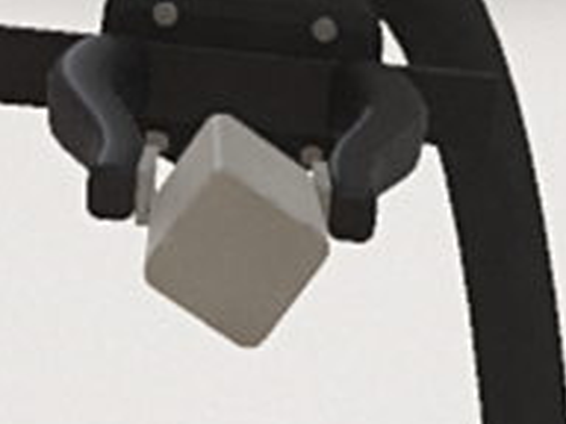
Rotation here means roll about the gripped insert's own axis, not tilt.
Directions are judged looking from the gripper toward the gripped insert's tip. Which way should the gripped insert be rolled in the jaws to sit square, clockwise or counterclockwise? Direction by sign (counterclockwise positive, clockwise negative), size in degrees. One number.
-31
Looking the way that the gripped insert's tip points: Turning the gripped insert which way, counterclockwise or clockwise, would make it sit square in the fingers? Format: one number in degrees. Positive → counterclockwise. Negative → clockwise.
-31
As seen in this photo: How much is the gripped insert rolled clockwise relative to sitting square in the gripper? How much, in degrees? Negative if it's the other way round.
31
